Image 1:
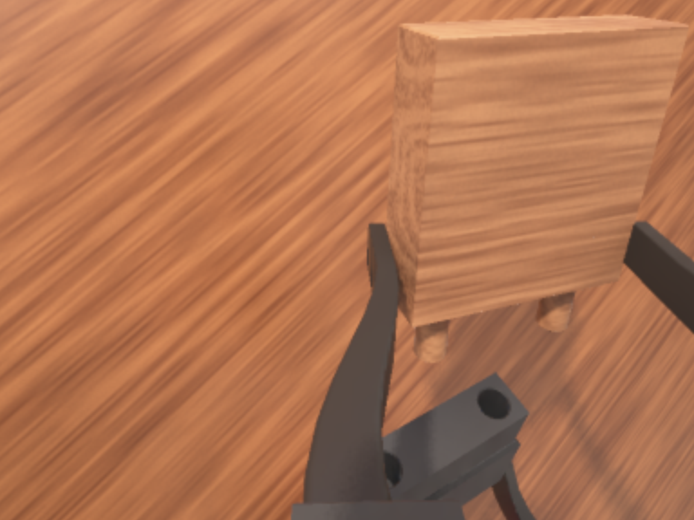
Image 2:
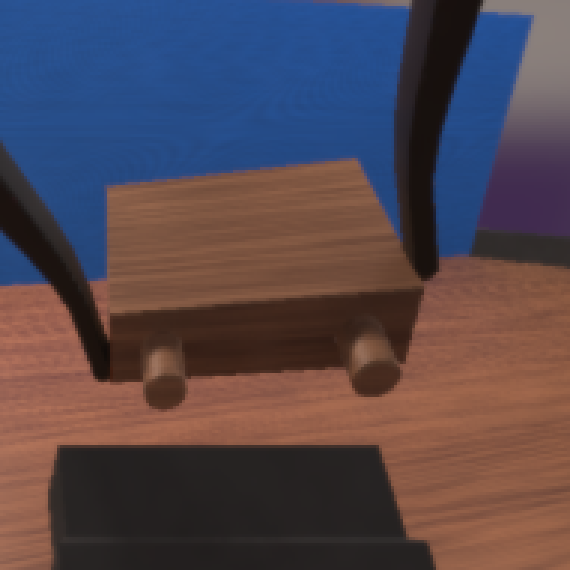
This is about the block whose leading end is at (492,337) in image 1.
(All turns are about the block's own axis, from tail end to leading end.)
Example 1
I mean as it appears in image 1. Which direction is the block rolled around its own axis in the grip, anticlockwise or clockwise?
Anticlockwise

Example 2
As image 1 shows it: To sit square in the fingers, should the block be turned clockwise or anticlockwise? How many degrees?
16.5° clockwise

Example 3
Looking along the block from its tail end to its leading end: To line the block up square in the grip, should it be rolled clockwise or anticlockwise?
Clockwise
